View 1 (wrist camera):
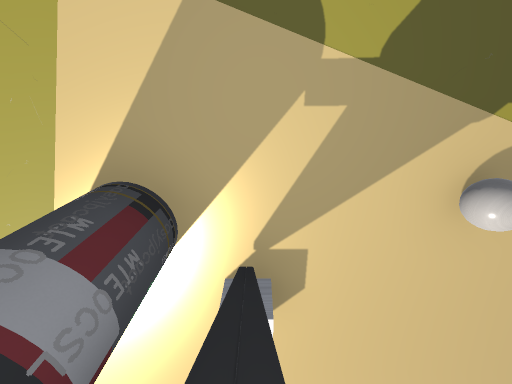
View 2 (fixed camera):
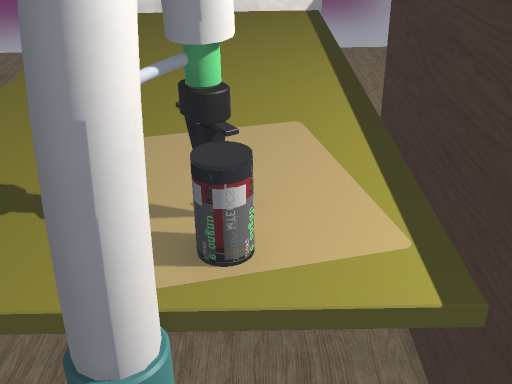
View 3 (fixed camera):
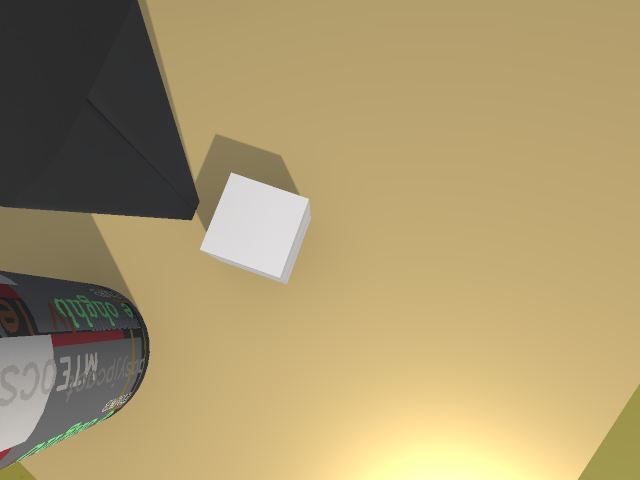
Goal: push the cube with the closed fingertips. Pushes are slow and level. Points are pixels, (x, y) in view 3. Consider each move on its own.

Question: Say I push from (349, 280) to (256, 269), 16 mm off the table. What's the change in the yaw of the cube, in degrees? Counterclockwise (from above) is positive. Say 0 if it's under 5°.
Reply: -29

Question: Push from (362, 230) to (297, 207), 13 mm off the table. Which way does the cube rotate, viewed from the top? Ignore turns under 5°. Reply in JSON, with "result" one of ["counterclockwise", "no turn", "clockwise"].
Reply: {"result": "counterclockwise"}

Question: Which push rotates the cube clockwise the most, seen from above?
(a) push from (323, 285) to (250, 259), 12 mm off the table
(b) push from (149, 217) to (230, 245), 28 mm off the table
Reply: (a)

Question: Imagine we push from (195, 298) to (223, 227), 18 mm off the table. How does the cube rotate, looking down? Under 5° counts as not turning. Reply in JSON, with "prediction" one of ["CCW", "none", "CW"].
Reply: {"prediction": "CW"}

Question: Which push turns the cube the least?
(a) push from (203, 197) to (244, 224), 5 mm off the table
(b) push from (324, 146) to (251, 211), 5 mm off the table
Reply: (a)

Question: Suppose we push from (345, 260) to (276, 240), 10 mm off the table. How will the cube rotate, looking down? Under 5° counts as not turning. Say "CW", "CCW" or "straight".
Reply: straight

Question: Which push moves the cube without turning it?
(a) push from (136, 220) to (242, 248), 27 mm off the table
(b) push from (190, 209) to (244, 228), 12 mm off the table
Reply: (b)

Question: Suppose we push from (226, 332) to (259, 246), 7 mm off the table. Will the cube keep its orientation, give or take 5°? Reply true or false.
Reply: true

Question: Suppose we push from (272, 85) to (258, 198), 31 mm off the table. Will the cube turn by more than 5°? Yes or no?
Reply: No

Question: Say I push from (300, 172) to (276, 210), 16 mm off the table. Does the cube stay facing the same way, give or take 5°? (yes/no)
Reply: yes

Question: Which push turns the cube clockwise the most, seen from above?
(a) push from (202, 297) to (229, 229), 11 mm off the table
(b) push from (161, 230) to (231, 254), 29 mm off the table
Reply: (a)
